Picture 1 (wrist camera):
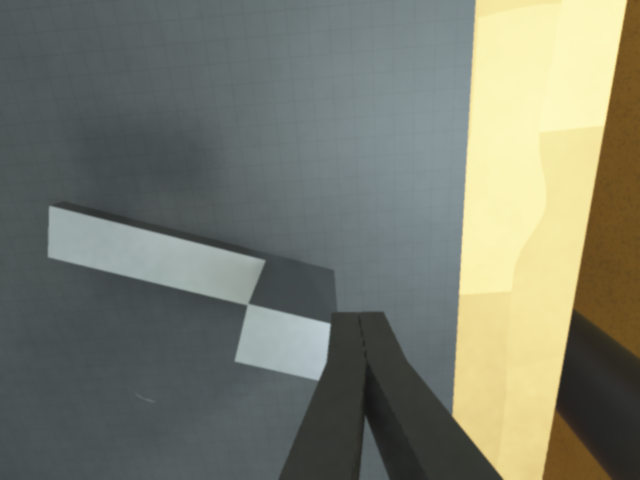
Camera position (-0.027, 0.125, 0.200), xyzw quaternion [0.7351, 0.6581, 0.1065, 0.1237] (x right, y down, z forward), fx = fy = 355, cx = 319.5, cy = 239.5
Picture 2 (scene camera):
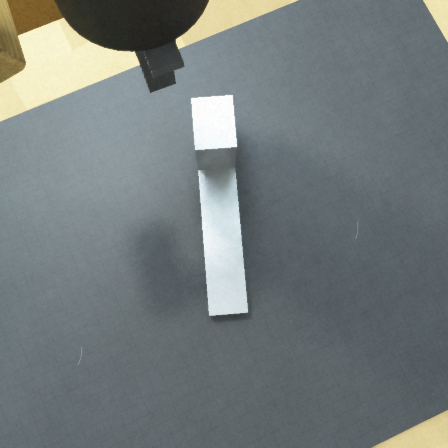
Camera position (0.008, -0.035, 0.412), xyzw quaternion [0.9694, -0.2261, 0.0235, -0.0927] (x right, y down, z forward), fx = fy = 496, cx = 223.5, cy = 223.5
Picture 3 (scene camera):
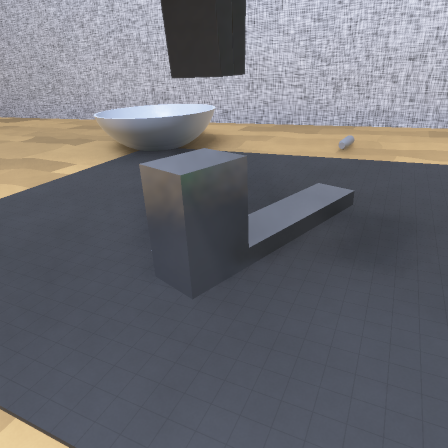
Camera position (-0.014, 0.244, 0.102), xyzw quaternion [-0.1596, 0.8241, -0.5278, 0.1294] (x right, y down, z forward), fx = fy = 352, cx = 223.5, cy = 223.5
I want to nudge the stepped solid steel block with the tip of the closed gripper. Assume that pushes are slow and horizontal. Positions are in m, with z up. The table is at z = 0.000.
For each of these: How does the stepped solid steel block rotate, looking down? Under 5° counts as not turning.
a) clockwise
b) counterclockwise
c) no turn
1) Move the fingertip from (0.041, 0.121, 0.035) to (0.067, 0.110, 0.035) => a
